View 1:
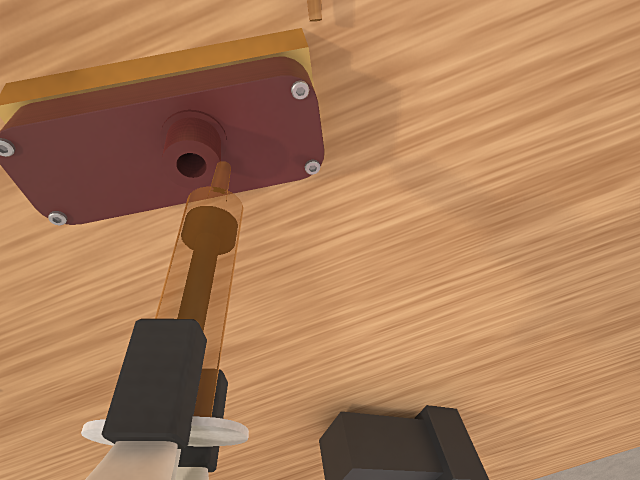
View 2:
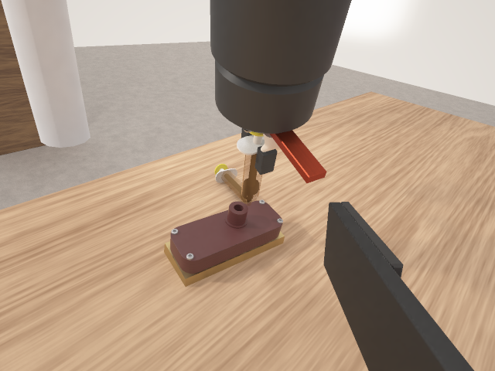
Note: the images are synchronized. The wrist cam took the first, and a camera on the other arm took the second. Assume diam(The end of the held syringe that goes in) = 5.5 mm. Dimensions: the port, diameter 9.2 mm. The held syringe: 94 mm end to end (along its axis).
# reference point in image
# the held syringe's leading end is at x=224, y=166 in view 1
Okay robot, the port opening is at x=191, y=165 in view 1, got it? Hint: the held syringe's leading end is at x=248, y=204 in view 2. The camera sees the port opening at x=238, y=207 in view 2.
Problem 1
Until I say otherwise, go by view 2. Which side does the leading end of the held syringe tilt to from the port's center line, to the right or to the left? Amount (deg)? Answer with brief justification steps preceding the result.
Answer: Leading end at x=248, y=204
50 mm back along its center line: x=253, y=167
If it were straight, that would be at x=258, y=160
The difference has a component of 3.0 px to the left
At about 1.21 px/mm, that's 3.0 / 1.21 = 2.5 mm
Its rear end leans asin(2.5 / 50) = 3° that way, so its leading end points to the right
Answer: Right, 3°

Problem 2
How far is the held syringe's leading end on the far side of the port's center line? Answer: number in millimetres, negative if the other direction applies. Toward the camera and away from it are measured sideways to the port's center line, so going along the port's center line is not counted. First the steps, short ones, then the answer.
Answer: View 2: leading end at x=248, y=204, port at x=238, y=207
View 1: leading end at x=224, y=166, port at x=191, y=165
Let g be the gap along the axis, d the offset away from view 2's camera, and s the offset to the right in view 2
s ≈ 8.4 mm
In view 2 it looks 5.1 mm out along the axis: 0.75 g + 0.67 d - 0.01 s = 5.1
In view 1 it looks -1.2 mm out along the axis: 0.54 g - 0.8 d + 0.25 s = -1.2
Solving: g = 2.0 mm, d = 5.5 mm
Answer: +5.5

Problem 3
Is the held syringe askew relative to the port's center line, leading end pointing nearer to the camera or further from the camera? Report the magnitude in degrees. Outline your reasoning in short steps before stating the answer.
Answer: If it were straight, the held syringe would be seen about 49° from end-on
It's seen about 36° from end-on
Its rear end leans 49 - 36 = 13° nearer to the camera, so its leading end points further from the camera
Answer: Further, 13°
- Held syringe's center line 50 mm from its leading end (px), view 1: x=193, y=308
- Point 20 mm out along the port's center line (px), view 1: x=187, y=204
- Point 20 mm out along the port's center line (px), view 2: x=241, y=191
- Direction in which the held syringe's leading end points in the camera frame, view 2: [-0.08, 0.63, 0.77]
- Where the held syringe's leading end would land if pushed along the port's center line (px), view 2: x=248, y=205
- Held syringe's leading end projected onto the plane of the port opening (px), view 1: x=224, y=163

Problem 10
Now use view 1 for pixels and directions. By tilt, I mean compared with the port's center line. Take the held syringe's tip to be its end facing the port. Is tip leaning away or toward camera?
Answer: toward

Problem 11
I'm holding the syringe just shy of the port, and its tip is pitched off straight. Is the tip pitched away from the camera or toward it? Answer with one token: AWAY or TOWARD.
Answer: TOWARD
